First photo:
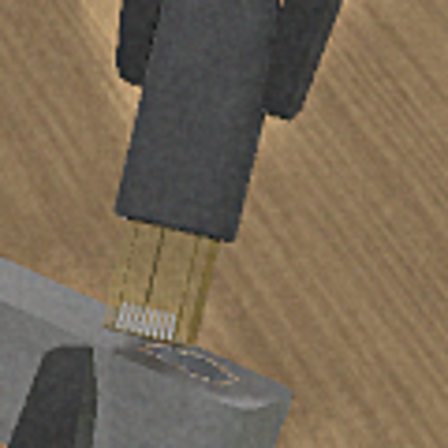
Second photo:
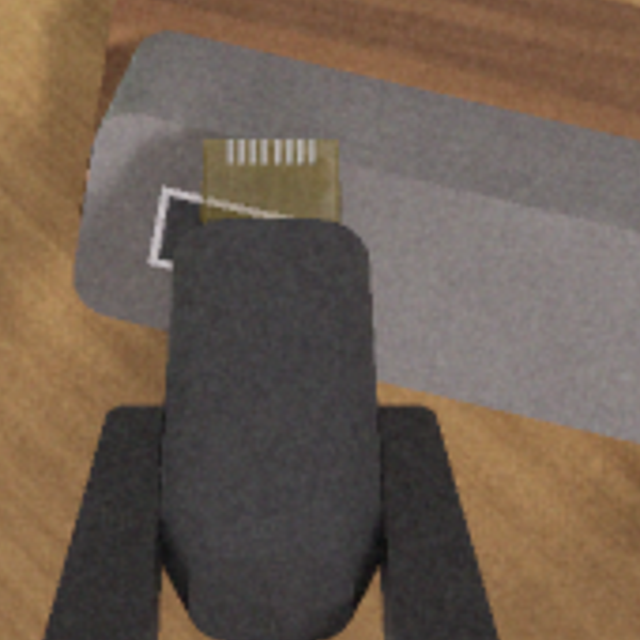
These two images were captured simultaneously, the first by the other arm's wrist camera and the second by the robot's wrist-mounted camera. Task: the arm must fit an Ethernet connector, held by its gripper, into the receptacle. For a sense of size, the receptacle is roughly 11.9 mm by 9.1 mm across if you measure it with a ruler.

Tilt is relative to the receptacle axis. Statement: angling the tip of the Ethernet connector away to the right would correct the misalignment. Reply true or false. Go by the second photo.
true
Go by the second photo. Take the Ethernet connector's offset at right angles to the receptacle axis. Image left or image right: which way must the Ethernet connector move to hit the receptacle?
Image left
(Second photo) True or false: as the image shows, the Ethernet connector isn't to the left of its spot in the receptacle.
True
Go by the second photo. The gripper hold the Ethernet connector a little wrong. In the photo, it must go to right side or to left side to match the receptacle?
Left side
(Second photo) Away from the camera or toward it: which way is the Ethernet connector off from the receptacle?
toward
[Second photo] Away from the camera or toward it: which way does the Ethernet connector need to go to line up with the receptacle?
away
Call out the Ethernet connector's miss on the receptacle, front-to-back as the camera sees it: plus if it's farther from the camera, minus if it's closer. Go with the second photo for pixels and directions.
-10.8 mm
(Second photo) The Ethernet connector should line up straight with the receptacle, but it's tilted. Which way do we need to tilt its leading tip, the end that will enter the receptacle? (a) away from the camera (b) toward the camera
a
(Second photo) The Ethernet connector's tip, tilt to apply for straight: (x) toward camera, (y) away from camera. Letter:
y
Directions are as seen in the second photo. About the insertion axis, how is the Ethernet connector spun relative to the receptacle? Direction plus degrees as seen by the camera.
CCW 10.2°
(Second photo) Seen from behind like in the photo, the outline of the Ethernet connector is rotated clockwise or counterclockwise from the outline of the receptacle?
counterclockwise
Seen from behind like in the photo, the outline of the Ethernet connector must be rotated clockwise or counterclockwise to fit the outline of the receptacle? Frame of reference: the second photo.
clockwise
